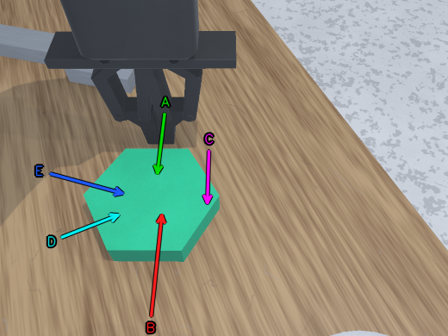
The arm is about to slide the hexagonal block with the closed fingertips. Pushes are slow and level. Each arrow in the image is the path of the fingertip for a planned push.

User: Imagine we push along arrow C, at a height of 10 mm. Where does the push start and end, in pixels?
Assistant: From (208, 151) to (207, 202)

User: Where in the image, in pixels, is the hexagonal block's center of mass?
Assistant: (153, 201)

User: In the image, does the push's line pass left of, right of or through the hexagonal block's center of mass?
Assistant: Right of it

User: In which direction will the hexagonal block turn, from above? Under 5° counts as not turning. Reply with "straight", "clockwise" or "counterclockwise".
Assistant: clockwise
